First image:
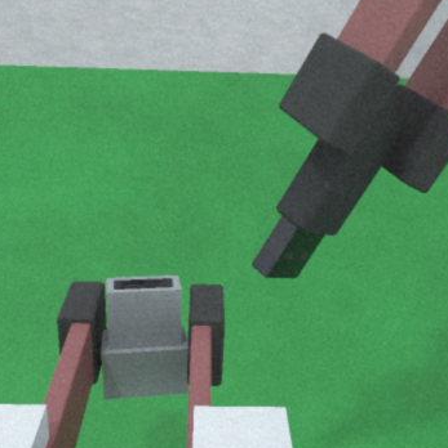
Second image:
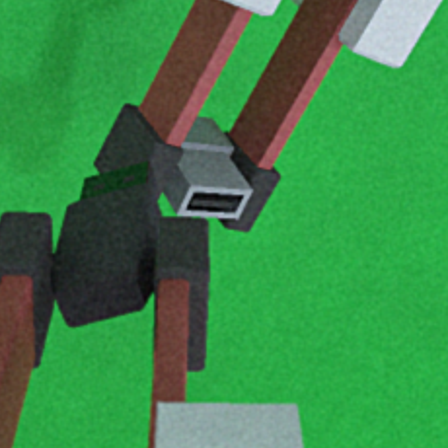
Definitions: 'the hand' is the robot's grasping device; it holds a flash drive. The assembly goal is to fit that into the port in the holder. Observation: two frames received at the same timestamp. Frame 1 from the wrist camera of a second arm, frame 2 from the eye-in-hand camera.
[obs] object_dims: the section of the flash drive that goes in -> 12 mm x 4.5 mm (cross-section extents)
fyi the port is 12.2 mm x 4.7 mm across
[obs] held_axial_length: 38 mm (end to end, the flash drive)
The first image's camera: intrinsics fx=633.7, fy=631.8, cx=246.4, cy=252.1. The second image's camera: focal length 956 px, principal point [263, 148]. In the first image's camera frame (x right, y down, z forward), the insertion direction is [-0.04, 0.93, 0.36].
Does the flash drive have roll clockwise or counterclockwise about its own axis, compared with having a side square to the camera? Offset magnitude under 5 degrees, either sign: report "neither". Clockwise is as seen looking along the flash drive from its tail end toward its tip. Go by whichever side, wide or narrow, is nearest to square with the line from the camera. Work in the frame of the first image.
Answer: clockwise
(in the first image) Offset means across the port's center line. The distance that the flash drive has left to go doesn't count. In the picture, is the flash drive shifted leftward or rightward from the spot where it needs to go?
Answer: It's shifted rightward.
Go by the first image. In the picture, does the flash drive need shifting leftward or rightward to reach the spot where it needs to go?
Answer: It needs shifting leftward.
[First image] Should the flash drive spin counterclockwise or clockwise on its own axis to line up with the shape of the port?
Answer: clockwise
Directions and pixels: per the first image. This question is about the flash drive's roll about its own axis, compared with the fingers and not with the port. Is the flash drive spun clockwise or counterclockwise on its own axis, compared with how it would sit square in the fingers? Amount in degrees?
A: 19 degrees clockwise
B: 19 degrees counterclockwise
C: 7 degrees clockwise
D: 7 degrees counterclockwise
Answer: B
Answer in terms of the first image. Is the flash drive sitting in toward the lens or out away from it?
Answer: in
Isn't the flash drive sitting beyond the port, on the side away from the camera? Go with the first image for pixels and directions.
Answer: No
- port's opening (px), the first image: [143, 283]
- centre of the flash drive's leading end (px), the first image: [274, 272]
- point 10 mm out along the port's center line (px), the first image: [142, 238]
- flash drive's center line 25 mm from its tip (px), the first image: [342, 166]
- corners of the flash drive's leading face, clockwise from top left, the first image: [250, 264], [281, 266], [296, 279], [265, 278]
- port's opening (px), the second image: [215, 202]
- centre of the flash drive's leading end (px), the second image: [120, 179]
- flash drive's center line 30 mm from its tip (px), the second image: [105, 270]
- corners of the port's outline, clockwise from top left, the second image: [193, 191], [244, 195], [235, 213], [184, 210]
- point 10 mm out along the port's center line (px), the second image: [236, 235]
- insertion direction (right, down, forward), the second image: [-0.45, -0.58, 0.68]
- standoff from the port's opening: 4.5 mm
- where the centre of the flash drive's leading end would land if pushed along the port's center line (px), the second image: [112, 164]
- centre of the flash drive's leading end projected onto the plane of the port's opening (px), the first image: [272, 292]
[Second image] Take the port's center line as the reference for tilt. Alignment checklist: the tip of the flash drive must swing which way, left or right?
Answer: left
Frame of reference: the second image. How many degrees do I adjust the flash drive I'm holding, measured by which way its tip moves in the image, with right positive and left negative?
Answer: -15°
